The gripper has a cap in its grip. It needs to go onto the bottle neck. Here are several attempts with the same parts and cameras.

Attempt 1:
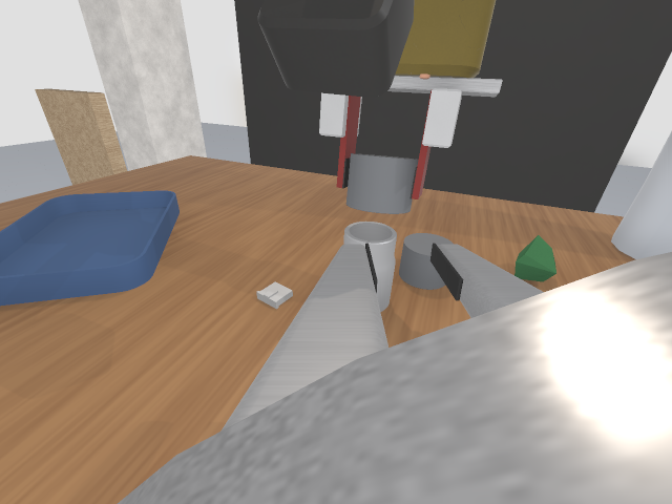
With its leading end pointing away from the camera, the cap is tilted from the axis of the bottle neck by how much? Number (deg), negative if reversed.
-11
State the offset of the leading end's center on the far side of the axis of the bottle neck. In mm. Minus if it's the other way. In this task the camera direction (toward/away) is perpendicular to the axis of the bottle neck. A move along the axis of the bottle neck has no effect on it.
-0.9
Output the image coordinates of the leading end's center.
(377, 207)

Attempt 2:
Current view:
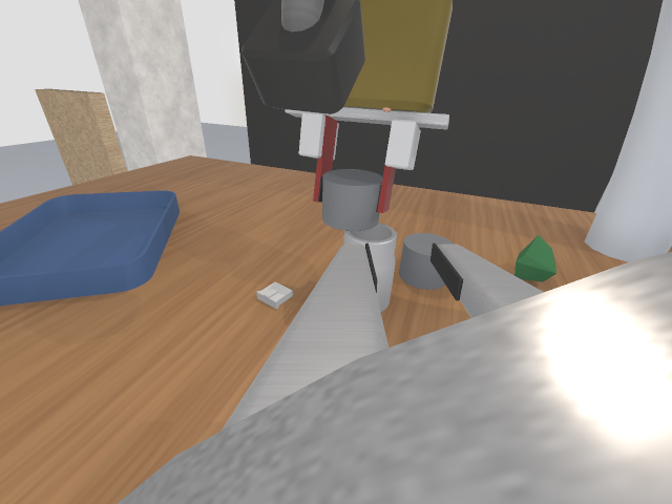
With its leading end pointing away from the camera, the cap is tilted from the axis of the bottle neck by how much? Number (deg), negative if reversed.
0
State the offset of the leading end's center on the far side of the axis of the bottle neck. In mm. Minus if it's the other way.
17.5
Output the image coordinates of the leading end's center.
(350, 219)

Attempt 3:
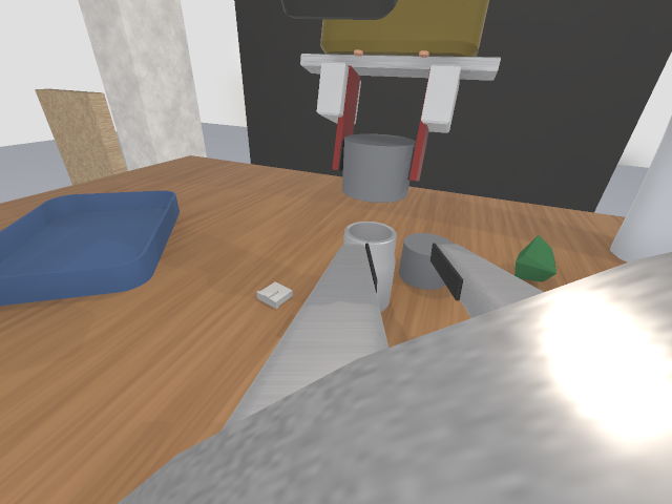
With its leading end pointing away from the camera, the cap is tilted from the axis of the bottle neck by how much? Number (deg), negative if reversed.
0
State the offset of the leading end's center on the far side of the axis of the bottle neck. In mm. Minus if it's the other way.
0.0
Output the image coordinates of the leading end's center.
(374, 191)
